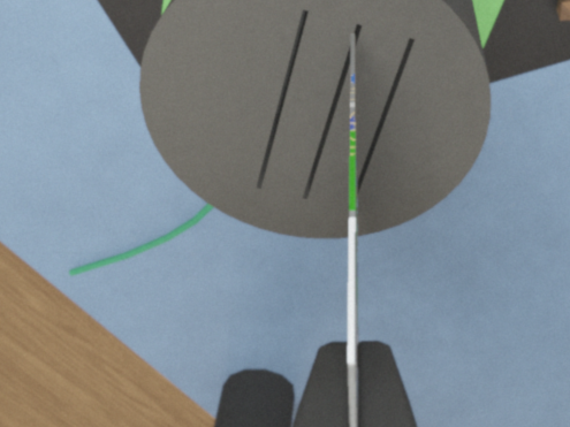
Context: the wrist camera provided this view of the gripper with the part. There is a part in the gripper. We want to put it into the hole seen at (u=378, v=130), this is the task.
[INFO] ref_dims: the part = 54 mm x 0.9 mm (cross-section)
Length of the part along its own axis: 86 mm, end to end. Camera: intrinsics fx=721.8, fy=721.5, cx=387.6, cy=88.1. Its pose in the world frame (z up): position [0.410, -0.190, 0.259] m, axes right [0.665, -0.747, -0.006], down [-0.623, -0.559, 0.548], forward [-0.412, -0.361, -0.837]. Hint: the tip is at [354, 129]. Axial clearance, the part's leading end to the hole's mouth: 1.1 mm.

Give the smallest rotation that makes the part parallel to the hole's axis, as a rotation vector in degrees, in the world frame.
[-2, -2, 0]

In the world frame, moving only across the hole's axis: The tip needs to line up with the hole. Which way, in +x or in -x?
+x

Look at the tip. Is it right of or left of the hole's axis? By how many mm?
left, 5.9 mm

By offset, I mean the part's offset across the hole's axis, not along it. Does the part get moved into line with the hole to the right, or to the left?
right

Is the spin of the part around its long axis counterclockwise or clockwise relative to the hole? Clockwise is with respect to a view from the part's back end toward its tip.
counterclockwise

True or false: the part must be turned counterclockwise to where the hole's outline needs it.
False

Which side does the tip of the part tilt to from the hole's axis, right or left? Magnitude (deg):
left, 2.5°

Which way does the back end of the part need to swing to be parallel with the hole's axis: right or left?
left

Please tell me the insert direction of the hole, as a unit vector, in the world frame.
[0.00, 0.00, -1.00]

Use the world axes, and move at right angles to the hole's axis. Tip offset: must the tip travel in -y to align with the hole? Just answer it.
yes

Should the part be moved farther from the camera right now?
Yes

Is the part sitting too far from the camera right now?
No
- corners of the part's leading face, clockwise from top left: [351, 38], [354, 38], [357, 207], [354, 207]
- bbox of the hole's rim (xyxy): [348, 41, 413, 206]
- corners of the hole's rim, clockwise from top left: [408, 41], [413, 43], [353, 206], [348, 205]
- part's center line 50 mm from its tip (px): [354, 288]
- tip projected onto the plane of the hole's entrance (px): [354, 127]
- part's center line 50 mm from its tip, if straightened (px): [342, 288]
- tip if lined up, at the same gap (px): [378, 133]
